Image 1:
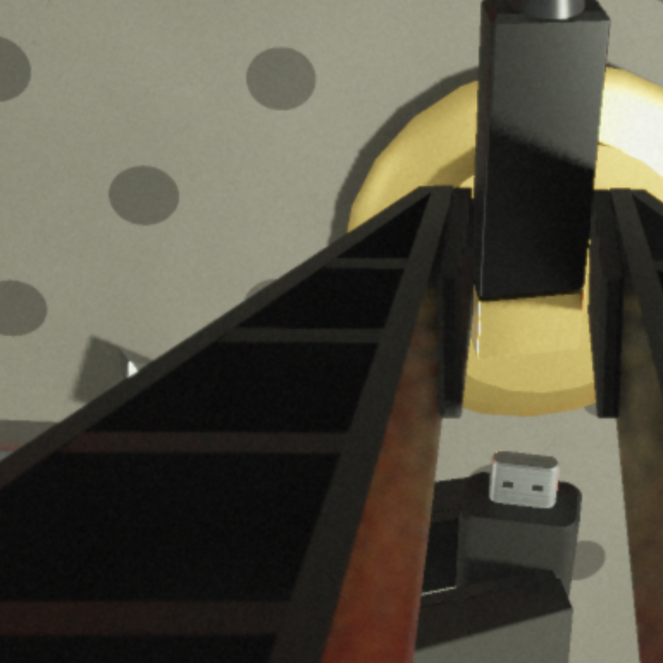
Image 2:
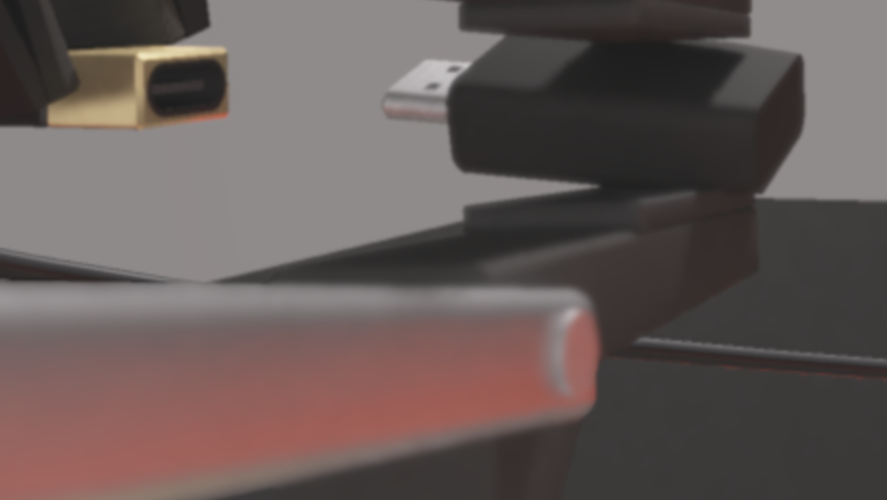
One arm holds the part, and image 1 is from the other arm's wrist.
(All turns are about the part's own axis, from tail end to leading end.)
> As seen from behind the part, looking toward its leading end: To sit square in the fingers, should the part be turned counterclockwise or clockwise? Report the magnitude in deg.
23° clockwise
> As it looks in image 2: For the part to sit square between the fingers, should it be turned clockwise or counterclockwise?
clockwise
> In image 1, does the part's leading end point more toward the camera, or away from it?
toward
